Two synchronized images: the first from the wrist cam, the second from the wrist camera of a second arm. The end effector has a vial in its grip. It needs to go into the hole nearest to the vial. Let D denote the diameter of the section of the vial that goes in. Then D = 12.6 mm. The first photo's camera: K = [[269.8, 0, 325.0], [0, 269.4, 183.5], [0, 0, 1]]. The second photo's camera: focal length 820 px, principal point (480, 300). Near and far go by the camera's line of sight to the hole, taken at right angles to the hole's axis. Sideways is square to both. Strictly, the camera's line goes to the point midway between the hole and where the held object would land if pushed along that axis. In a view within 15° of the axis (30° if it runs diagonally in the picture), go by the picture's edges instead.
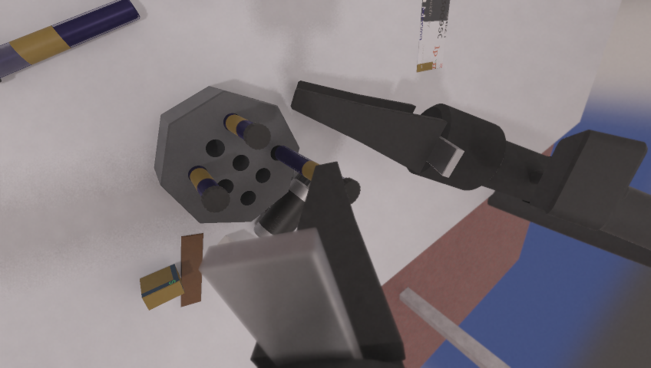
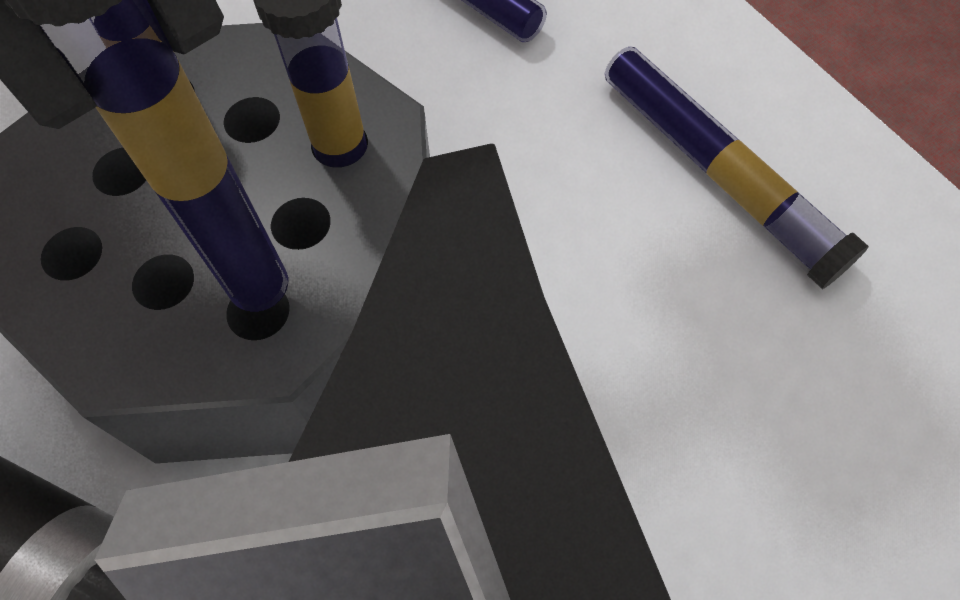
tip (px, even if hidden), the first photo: (281, 152)
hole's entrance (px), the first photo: (277, 153)
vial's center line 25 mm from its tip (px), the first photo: (296, 161)
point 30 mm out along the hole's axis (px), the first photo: (295, 163)
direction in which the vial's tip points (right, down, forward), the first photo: [-0.58, -0.35, 0.73]
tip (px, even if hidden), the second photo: (259, 285)
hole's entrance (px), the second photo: (257, 311)
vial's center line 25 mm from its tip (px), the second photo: (222, 225)
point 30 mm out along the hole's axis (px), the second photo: (215, 243)
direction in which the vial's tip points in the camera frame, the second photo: [0.02, 0.42, 0.91]
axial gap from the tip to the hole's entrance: 8.6 mm
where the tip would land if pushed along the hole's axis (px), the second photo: (269, 302)
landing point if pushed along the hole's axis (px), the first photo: (276, 150)

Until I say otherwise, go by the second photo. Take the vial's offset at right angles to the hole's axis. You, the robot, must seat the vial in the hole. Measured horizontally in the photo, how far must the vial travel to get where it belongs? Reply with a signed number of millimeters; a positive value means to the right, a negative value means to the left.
-3.0 mm

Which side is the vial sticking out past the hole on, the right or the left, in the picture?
right

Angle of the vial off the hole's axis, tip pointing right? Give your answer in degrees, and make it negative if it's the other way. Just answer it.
0

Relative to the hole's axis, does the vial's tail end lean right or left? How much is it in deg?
0°
